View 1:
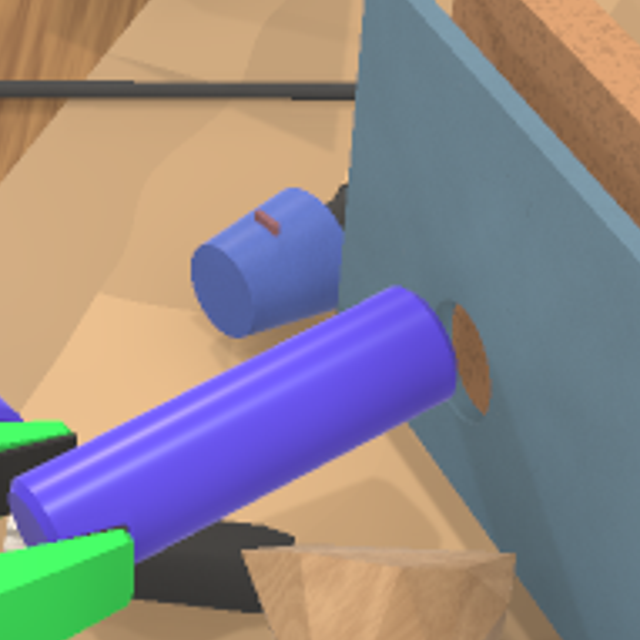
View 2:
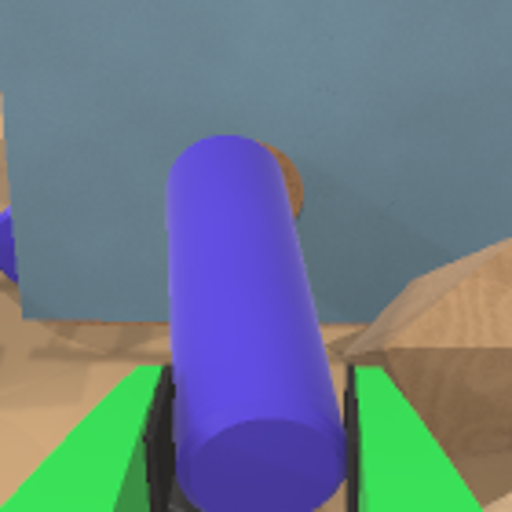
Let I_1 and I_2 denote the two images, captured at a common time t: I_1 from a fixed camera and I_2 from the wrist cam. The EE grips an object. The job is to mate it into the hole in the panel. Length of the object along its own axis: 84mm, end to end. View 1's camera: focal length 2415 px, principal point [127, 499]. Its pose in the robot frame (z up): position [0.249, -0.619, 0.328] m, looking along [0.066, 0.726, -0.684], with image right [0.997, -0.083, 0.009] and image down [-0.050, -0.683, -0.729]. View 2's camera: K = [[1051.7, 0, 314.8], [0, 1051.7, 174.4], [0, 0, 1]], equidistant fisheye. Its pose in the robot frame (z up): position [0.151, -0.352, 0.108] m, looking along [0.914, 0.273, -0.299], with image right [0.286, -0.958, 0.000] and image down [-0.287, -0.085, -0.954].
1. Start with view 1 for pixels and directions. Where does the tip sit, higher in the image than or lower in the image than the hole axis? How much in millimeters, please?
higher, 5.6 mm

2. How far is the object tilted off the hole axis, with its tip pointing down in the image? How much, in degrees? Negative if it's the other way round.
-12

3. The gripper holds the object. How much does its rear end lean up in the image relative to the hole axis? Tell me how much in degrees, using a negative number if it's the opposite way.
-12

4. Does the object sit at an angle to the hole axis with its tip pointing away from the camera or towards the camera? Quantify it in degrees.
towards, 1 degree
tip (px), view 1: [427, 339]
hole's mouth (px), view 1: [460, 362]
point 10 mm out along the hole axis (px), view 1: [411, 374]
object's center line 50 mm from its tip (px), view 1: [197, 458]
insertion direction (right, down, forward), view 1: [0.93, -0.24, 0.27]
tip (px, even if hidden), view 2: [225, 184]
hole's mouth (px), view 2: [246, 195]
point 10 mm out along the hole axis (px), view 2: [243, 211]
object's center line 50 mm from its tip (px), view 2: [244, 330]
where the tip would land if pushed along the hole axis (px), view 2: [227, 176]
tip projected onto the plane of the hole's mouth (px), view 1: [453, 332]

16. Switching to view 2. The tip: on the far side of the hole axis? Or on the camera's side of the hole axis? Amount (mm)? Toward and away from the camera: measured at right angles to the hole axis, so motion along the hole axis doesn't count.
camera's side, 3.1 mm

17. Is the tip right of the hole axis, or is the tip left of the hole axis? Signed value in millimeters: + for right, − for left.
-4.7

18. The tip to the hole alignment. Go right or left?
right
